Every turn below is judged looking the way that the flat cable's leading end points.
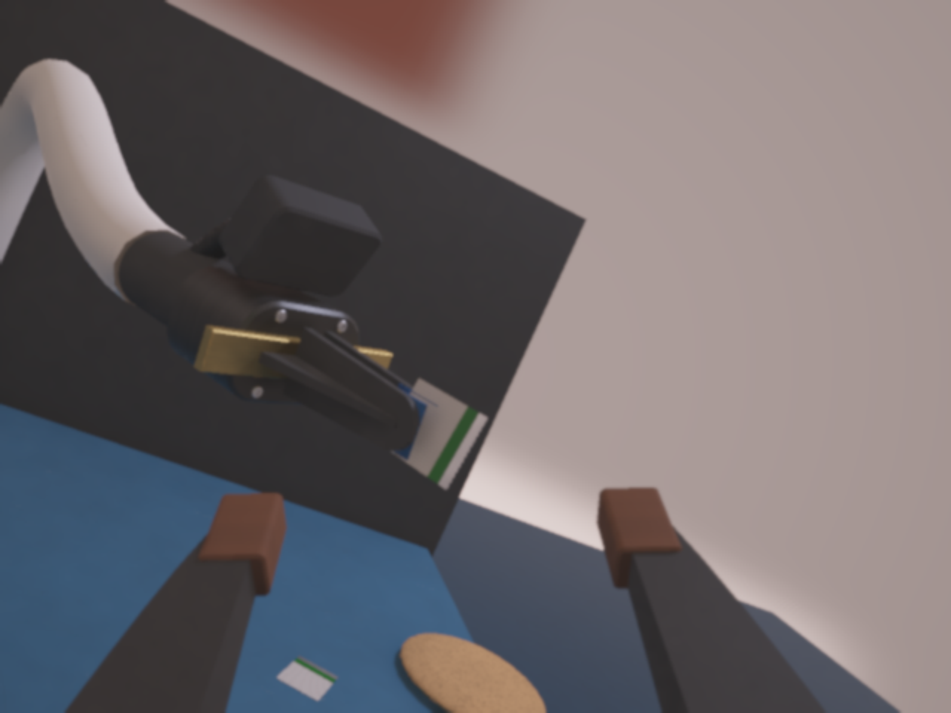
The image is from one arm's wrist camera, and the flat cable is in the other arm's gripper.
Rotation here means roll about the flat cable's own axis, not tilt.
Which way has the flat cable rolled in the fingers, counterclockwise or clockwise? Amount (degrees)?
16.0° counterclockwise
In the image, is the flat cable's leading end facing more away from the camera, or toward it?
toward
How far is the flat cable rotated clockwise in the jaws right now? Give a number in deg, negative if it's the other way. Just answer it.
-16.0
